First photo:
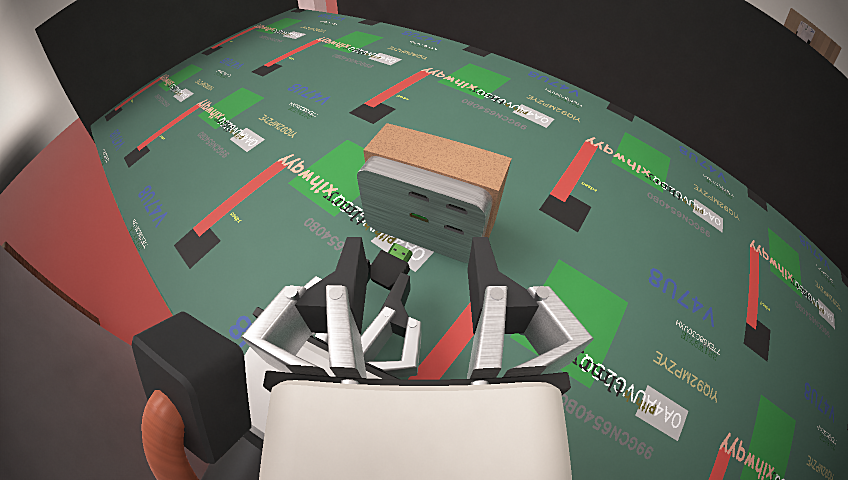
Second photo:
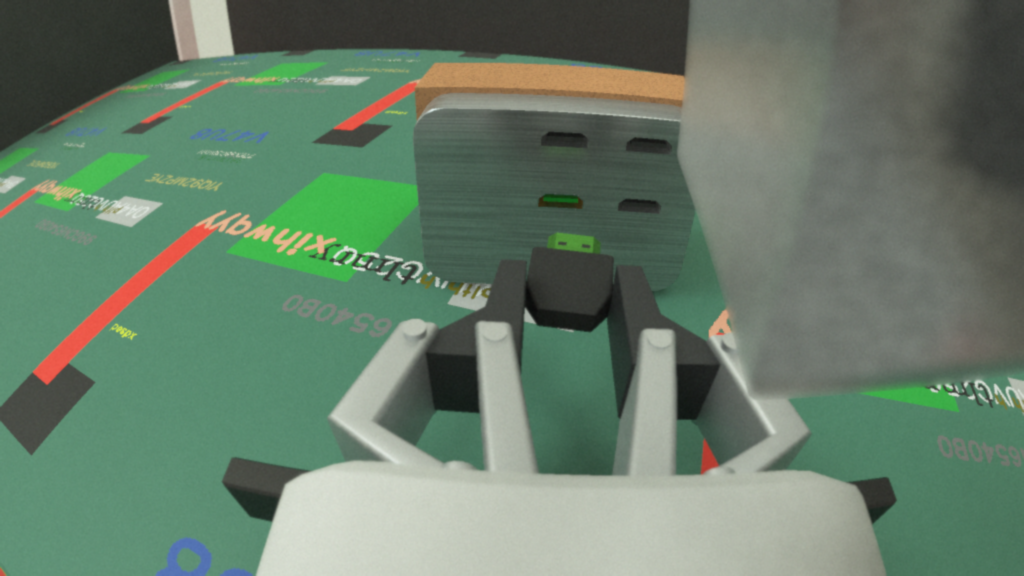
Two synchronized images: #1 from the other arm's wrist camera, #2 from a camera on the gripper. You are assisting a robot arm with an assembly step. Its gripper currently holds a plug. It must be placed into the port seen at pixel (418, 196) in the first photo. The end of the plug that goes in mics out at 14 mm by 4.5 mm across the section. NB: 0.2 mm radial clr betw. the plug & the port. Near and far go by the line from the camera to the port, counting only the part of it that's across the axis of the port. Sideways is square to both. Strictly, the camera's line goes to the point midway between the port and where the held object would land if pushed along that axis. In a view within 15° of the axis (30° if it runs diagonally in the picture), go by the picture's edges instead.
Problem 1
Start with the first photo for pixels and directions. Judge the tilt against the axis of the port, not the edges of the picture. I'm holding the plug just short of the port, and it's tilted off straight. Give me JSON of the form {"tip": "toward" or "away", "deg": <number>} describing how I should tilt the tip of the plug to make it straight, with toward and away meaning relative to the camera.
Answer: {"tip": "away", "deg": 10.8}
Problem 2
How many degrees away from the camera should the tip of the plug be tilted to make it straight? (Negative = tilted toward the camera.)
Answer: 10.8°
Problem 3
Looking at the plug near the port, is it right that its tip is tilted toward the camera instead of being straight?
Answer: Yes
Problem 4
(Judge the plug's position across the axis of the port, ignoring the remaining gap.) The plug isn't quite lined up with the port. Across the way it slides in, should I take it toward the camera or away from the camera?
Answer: toward
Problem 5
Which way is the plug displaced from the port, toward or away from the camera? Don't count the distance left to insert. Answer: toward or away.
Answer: away
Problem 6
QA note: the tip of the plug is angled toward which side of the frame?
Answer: Right
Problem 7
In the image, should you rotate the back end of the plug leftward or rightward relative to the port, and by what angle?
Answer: Rightward, 2.5°
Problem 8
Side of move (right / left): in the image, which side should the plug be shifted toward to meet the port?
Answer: Left
